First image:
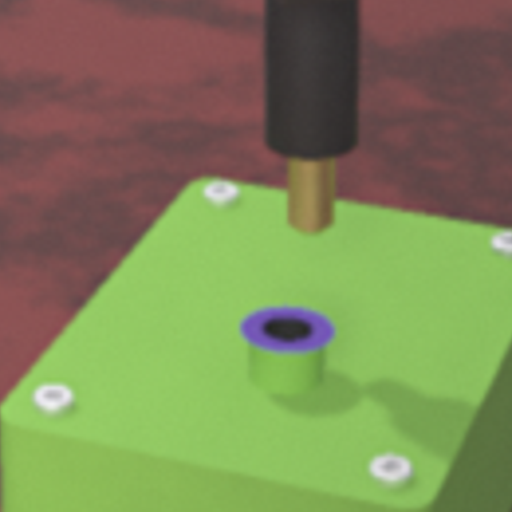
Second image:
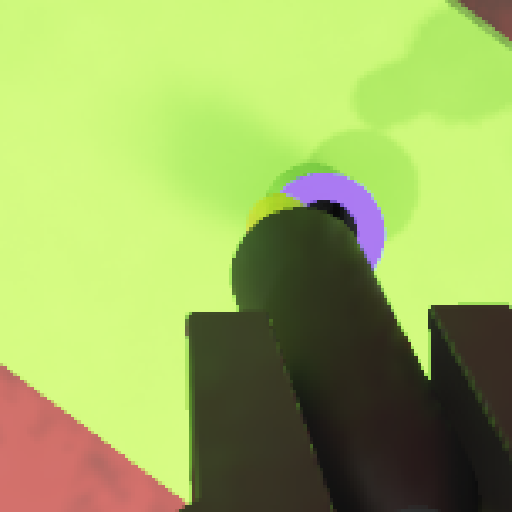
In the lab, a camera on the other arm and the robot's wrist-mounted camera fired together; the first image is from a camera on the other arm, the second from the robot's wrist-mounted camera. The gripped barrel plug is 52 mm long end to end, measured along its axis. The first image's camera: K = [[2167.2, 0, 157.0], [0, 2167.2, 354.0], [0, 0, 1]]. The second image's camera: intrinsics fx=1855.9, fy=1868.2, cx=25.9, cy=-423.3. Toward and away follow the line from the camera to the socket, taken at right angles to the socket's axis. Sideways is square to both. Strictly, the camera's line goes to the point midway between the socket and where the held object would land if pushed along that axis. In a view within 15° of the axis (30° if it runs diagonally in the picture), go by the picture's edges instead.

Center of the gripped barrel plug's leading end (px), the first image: (310, 226)
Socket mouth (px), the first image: (287, 329)
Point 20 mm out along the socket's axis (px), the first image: (294, 172)
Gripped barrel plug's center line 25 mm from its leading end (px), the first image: (312, 24)
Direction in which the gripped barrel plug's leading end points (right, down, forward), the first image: [0.03, 0.86, 0.51]
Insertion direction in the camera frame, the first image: [-0.01, 0.86, 0.50]
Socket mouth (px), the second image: (323, 234)
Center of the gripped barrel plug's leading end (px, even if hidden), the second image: (277, 222)
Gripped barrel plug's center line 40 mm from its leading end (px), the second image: (375, 464)
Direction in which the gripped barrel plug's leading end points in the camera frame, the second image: [-0.01, -0.03, 1.00]
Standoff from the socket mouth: 9.9 mm
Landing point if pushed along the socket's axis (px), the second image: (260, 185)
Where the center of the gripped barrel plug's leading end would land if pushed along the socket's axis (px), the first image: (306, 302)
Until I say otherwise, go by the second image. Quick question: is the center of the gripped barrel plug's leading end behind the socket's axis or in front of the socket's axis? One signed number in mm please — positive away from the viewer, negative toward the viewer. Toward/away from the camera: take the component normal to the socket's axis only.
-6.3
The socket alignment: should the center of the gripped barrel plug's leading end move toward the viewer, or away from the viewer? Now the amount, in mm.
Away, 6.3 mm
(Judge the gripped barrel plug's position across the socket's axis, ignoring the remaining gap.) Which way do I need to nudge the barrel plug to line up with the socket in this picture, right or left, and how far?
Right, 3.1 mm
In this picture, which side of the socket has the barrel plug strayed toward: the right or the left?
It has strayed toward the left.
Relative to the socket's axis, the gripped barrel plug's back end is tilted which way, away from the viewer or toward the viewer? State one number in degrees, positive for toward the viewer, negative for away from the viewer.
-2
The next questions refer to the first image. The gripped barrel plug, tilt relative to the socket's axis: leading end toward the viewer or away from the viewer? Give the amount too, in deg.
Away, 1°
